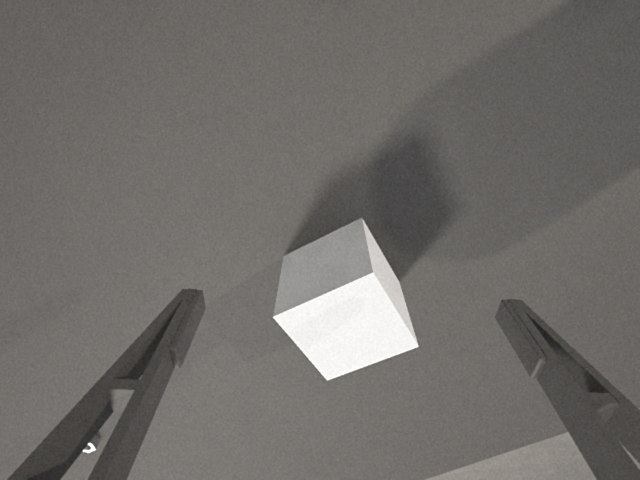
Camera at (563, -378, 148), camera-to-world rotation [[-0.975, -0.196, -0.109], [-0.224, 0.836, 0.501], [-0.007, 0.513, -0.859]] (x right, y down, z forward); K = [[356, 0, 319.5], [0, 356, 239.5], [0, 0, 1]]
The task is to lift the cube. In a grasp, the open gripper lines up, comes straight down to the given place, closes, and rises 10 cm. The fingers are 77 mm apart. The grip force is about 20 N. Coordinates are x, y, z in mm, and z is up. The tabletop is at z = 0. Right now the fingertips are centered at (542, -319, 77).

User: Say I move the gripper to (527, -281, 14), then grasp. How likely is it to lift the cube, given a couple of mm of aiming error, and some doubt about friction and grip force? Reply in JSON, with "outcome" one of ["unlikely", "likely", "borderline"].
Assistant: {"outcome": "likely"}

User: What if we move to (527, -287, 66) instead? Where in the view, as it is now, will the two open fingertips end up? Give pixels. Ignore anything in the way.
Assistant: (250, 358) and (477, 365)

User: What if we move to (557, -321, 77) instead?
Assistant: (143, 281) and (445, 290)

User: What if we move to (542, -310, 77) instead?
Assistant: (202, 324) and (481, 332)
